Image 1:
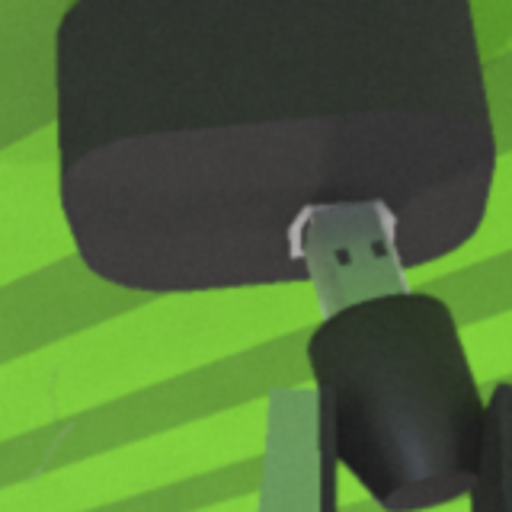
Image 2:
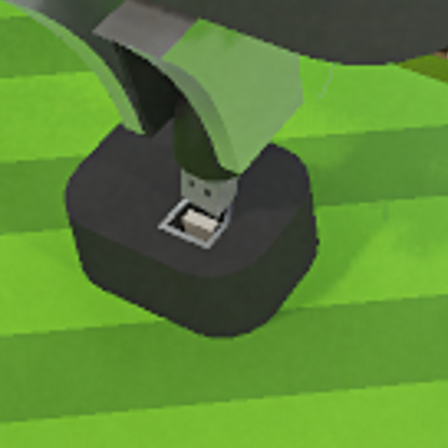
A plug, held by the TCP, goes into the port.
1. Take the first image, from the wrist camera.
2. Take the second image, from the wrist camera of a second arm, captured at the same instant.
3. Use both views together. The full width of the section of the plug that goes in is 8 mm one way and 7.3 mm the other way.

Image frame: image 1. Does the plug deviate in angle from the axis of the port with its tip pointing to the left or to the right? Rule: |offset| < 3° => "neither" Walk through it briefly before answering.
Tip at (343, 224)
20 mm back along its center line: (400, 401)
If it were straight, that would be at (366, 411)
The difference has a component of 34.8 px to the right
At about 10.81 px/mm, that's 34.8 / 10.81 = 3.2 mm
Its tail end leans asin(3.2 / 20) = 9° that way, so its tip points to the left
=> left
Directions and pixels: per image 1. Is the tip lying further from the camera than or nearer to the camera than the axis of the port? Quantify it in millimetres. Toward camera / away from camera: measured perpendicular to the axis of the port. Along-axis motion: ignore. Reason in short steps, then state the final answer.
Image 1: tip at (343, 224), port at (342, 228)
Image 2: tip at (212, 194), port at (200, 217)
Let g be the gap along the axis, d the offset away from image 1's camera, and s the offset to the right in image 1
s ≈ 0.2 mm
In image 1 it looks -0.3 mm out along the axis: 0.87 g + 0.49 d = -0.3
In image 2 it looks 3.5 mm out along the axis: 0.65 g - 0.57 d - 0.5 s = 3.5
Solving: g = 2.0 mm, d = -4.1 mm
=> nearer, 4.1 mm
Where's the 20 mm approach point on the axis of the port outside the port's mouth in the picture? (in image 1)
(364, 408)
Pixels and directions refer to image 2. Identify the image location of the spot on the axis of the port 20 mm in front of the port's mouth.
(185, 142)
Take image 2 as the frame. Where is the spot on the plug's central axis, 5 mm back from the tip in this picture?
(212, 176)
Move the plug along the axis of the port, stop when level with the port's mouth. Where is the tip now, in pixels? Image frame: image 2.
(213, 201)
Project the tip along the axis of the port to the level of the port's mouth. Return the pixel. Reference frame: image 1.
(341, 208)
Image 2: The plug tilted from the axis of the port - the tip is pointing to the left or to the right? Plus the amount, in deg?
left, 8°
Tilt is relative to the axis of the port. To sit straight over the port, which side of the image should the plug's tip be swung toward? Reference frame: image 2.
Right
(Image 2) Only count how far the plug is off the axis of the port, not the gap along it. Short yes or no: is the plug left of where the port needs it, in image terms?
No
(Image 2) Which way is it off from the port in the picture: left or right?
Right
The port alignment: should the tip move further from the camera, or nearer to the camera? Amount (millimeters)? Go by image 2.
nearer, 2.9 mm
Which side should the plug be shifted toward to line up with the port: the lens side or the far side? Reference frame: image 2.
the lens side
